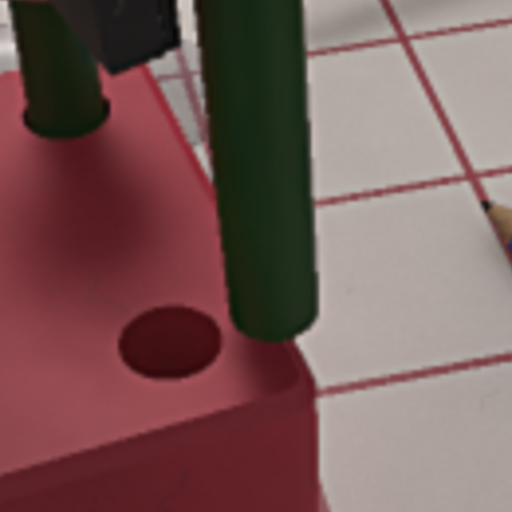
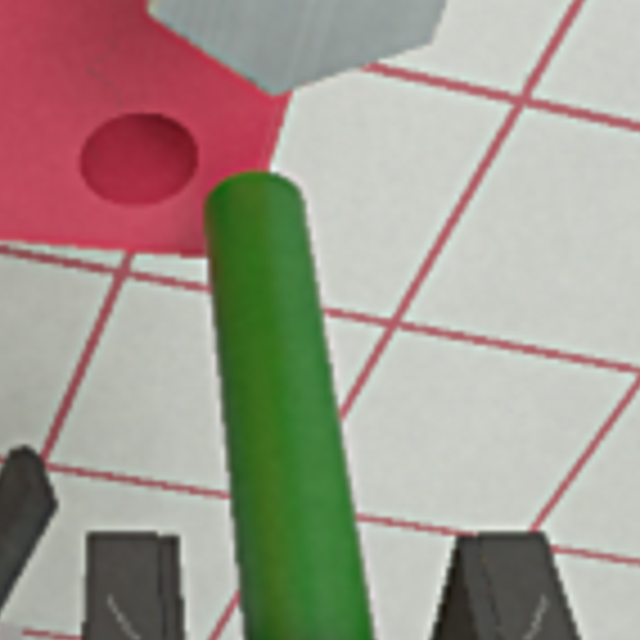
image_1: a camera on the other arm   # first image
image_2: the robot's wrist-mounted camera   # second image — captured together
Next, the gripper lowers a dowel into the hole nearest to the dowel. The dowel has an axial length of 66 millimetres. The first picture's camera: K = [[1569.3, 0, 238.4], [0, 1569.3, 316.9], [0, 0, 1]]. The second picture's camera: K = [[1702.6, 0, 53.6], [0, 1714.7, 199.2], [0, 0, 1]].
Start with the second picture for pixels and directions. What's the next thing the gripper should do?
Swing the dowel's tail end 3° right, pivoting on its tip. Move the dowel 9.7 mm left and 5.7 mm closer to the camera. Then push it straight in.
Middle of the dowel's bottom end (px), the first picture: (273, 308)
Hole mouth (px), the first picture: (170, 342)
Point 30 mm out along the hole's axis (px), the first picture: (145, 117)
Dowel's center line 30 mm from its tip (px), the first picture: (255, 86)
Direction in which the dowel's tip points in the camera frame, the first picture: [0.07, 0.67, 0.74]
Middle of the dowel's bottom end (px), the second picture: (253, 209)
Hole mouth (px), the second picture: (139, 160)
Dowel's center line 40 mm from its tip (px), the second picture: (299, 566)
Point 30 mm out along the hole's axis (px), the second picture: (169, 399)
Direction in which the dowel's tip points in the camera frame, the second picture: [0.00, -0.67, 0.75]
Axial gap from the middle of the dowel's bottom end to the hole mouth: 2.9 mm
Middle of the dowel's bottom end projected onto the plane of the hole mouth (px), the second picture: (249, 189)
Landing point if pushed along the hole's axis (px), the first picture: (274, 327)
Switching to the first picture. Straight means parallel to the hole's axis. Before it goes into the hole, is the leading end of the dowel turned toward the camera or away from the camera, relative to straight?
away
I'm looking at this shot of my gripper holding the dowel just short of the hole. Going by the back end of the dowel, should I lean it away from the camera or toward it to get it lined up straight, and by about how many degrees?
Away from the camera, 2°
